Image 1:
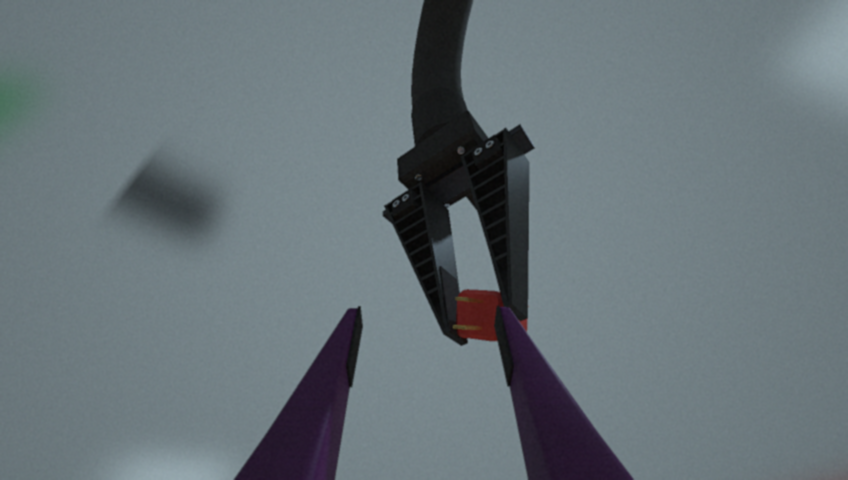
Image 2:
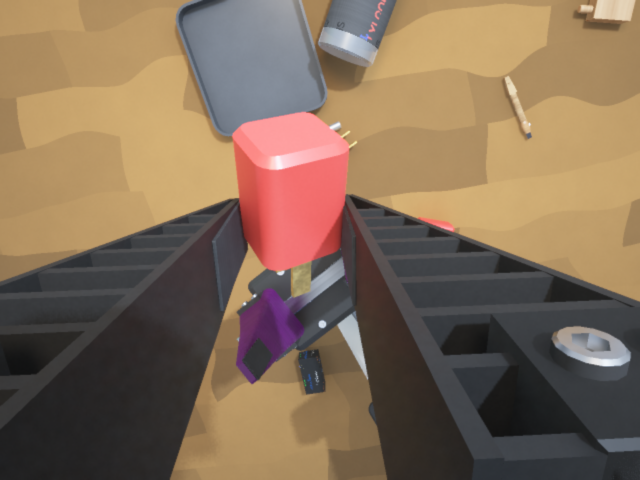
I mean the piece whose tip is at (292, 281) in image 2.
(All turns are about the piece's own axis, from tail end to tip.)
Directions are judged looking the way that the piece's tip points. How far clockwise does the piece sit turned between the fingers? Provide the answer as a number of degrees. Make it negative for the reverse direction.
-27
